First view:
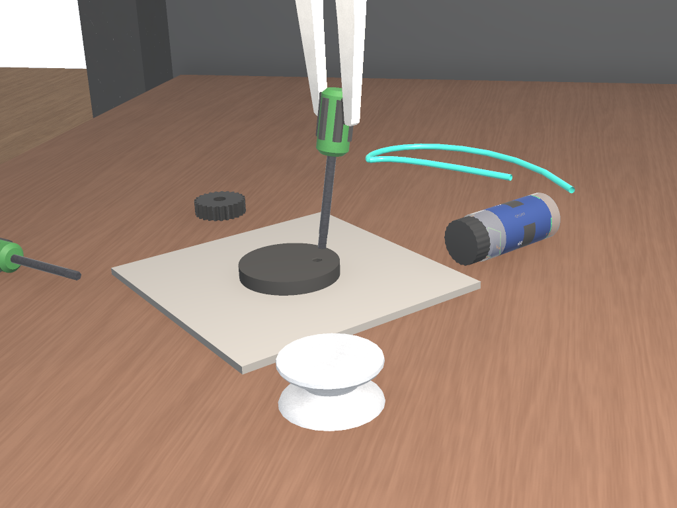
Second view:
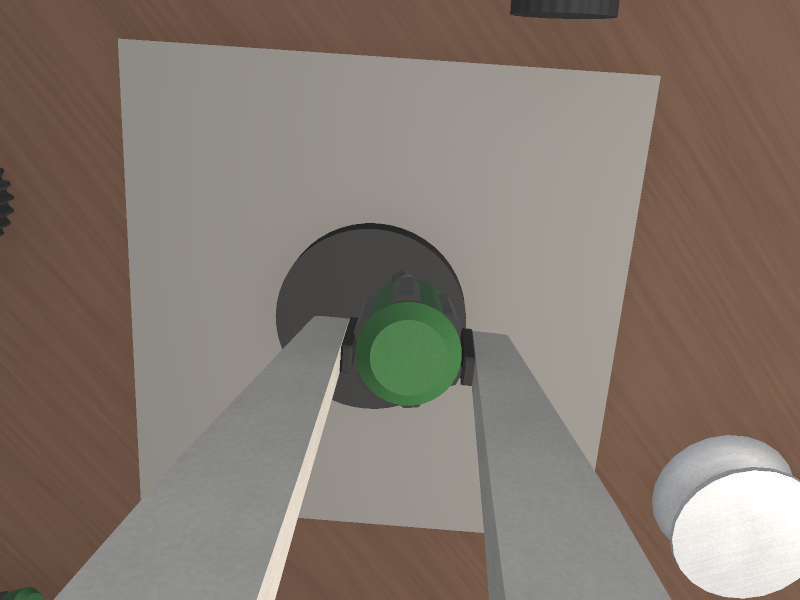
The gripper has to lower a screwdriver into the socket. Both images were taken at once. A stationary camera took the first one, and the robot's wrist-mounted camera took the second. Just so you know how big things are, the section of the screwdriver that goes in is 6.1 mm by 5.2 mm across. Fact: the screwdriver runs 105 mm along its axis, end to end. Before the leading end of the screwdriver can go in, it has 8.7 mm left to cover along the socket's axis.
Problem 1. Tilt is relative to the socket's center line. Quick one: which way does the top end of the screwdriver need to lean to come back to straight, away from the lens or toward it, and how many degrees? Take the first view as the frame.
Toward the lens, 4°
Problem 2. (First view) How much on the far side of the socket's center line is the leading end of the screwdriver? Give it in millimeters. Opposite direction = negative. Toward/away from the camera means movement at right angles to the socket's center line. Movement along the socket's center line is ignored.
-0.7
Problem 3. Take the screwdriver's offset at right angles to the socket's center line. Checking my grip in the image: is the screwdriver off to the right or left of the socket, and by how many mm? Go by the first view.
Right, 3.4 mm
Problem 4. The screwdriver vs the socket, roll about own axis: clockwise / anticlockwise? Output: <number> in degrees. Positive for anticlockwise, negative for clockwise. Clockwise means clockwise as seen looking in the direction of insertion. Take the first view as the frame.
-1
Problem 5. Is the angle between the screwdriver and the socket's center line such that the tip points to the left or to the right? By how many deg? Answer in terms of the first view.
left, 8°
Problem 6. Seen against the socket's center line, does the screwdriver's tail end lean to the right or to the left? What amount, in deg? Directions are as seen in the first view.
right, 8°
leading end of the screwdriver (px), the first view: [321, 247]
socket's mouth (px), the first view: [317, 259]
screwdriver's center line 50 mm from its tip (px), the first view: [329, 174]
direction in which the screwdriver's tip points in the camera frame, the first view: [-0.11, 0.94, 0.31]
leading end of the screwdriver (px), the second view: [407, 282]
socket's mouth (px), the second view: [400, 281]
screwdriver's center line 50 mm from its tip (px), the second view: [407, 308]
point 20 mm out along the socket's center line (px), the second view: [397, 298]
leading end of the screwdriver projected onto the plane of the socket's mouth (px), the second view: [408, 274]
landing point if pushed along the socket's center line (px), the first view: [322, 260]
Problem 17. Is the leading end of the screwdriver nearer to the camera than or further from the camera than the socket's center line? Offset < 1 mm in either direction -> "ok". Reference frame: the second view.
nearer
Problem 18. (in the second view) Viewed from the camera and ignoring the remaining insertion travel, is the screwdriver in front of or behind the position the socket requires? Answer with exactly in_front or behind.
in_front
